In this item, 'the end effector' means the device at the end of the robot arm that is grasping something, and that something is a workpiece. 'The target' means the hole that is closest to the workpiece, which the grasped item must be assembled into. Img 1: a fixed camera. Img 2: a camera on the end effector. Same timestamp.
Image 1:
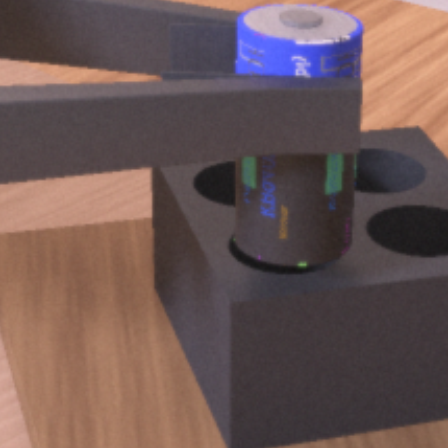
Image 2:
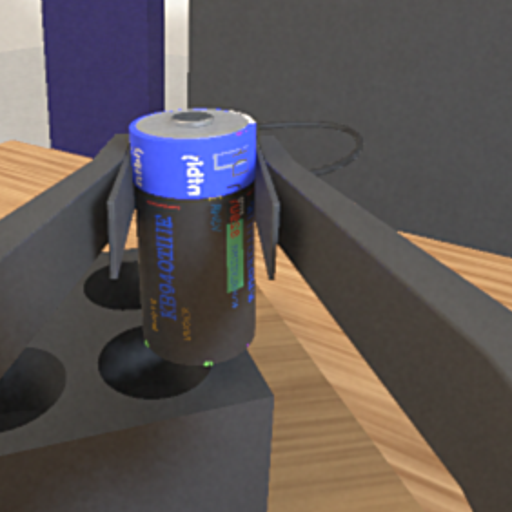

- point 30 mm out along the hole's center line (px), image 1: (289, 125)
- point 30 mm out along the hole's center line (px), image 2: (154, 241)
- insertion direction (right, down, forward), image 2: [-0.02, 0.96, 0.29]
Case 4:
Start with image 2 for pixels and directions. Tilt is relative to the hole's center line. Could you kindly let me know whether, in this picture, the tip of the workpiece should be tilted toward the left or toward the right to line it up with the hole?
The tip should be tilted toward the left.
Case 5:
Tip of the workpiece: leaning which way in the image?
Right
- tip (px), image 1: (293, 241)
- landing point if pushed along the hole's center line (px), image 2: (199, 354)
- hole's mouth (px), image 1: (286, 246)
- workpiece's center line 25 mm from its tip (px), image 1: (296, 135)
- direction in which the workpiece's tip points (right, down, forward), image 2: [0.03, 0.96, 0.28]
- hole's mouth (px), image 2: (155, 358)
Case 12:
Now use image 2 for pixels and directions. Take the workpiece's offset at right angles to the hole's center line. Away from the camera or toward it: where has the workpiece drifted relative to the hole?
Away from it
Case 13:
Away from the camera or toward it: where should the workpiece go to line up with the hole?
Toward it
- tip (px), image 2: (199, 329)
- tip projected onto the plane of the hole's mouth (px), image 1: (292, 267)
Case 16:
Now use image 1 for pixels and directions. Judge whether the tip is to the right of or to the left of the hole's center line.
right
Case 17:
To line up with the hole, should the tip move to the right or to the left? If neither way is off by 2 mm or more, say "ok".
ok
